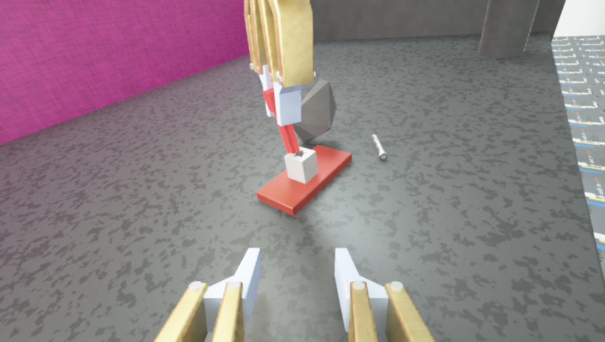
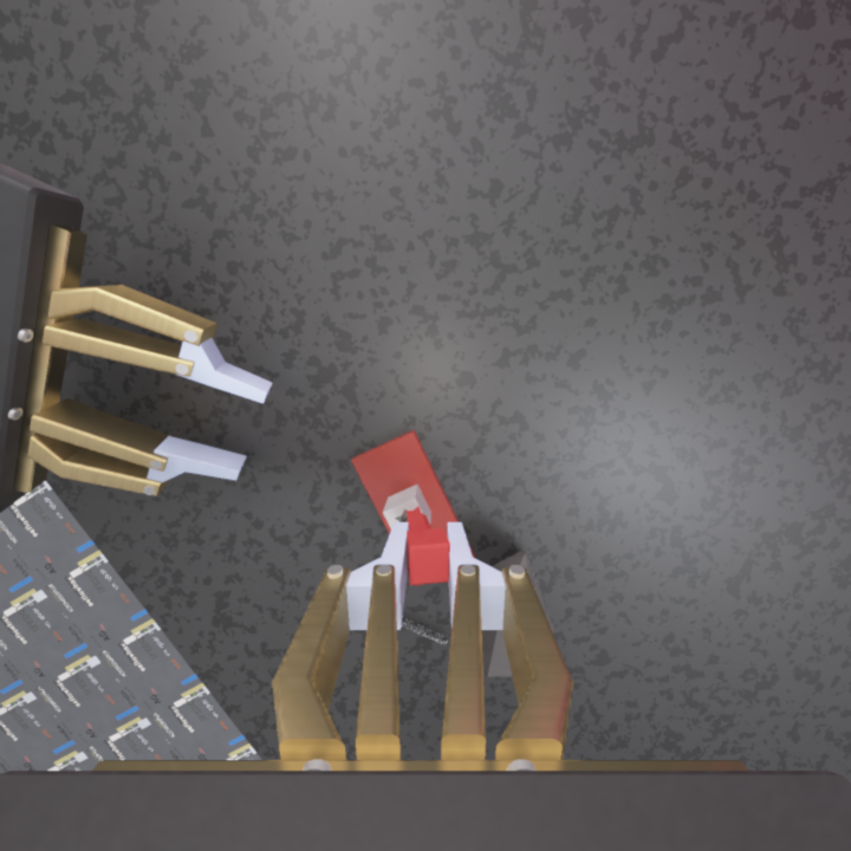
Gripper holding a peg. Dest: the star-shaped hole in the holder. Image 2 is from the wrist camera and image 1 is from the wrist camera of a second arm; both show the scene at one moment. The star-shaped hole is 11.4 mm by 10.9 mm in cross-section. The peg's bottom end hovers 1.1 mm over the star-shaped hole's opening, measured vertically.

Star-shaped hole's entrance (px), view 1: (299,153)
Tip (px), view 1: (294,151)
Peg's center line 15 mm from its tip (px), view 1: (288,133)
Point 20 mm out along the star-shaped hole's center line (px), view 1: (296,130)
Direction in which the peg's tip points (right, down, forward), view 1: [0.27, 0.86, 0.44]
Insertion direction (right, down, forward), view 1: [0.14, 0.82, 0.56]
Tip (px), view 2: (415,516)
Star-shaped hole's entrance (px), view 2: (406,520)
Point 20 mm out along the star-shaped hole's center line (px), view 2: (402,540)
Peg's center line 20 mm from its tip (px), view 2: (420,532)
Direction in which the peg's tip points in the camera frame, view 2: [-0.16, -0.08, 0.98]
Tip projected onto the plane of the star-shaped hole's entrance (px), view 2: (415,515)
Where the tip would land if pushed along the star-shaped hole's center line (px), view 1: (294,152)
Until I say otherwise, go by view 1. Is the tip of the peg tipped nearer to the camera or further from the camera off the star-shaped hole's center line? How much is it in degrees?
Nearer, 7°
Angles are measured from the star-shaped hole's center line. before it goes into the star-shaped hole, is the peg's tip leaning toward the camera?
yes
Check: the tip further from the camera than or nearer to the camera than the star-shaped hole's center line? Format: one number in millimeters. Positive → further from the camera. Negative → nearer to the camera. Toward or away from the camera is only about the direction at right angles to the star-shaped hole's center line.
3
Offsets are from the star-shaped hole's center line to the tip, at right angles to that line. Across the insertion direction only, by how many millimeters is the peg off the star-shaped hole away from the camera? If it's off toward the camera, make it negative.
+3 mm
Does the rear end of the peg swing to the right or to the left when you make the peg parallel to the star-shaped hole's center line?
Right
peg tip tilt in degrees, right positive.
7
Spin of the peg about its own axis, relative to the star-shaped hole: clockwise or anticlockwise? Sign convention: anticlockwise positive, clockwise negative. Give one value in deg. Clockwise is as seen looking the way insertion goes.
-25
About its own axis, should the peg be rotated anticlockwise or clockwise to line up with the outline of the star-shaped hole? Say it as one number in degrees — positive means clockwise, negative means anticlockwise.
-25
